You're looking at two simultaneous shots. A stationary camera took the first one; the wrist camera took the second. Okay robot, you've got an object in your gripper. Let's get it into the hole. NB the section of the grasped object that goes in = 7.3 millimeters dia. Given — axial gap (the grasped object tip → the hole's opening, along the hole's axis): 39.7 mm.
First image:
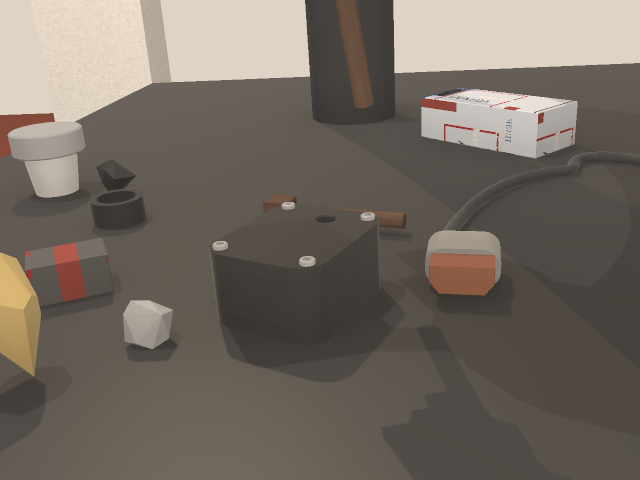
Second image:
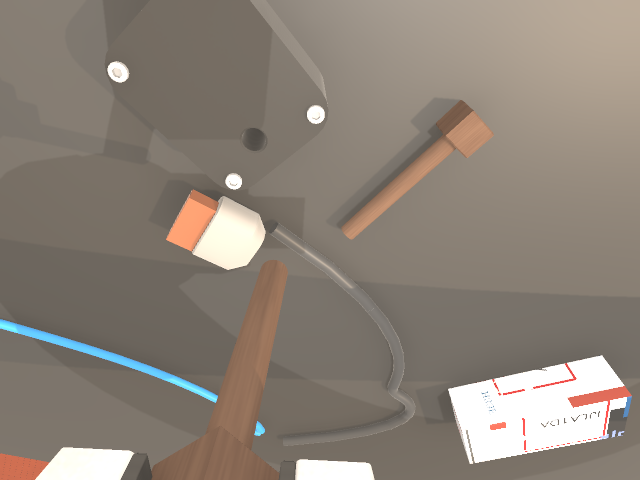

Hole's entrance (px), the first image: x=325, y=218
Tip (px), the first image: x=364, y=104
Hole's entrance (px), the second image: x=253, y=140
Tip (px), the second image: x=274, y=271
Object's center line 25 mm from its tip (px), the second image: x=258, y=330
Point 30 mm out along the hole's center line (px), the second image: x=242, y=184
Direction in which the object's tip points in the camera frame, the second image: [0.03, -0.43, 0.90]
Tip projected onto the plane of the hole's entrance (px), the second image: x=280, y=197
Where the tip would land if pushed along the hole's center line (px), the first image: x=367, y=203

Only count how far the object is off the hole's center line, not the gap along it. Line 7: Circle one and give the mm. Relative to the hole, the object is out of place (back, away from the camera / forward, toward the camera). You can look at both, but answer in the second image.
Back, away from the camera, 19.0 mm

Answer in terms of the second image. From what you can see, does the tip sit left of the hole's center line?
No

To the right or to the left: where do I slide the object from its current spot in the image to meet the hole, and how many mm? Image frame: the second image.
To the left, 11.7 mm

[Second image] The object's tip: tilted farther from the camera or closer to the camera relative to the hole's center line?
Farther

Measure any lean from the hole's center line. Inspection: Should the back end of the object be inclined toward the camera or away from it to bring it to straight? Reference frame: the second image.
The back end should be inclined 9° away from the camera.

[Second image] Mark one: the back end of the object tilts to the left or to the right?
left
